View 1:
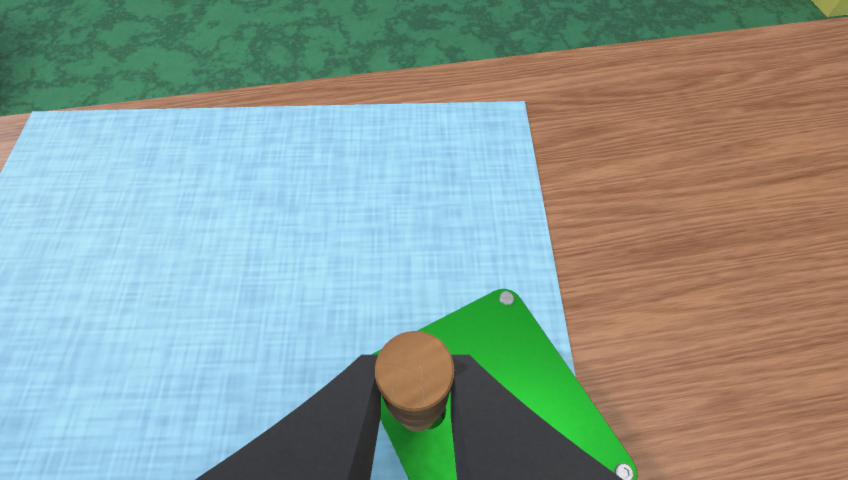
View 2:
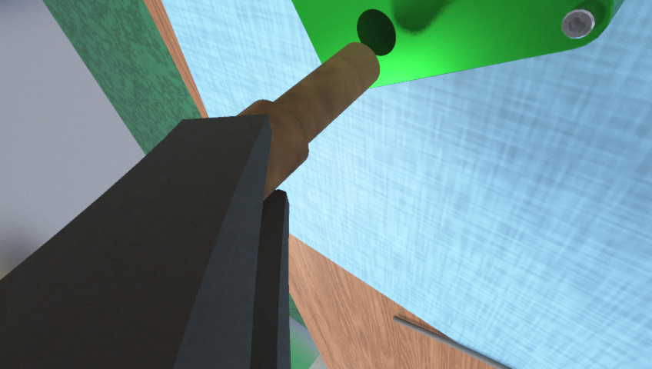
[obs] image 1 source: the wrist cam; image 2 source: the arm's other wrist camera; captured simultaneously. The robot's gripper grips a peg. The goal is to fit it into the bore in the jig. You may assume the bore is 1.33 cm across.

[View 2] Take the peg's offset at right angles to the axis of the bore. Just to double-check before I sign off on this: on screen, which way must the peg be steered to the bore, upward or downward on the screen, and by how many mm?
Upward, 4.2 mm

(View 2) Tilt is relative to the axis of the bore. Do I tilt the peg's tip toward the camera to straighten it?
Yes.

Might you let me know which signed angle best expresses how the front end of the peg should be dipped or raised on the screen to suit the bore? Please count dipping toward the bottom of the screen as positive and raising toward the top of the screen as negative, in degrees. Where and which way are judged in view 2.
+2°

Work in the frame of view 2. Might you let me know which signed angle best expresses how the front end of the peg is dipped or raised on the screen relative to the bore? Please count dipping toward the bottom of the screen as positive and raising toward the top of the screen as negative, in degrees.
-2°

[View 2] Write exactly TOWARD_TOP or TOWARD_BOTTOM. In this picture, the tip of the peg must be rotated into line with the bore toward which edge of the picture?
TOWARD_BOTTOM
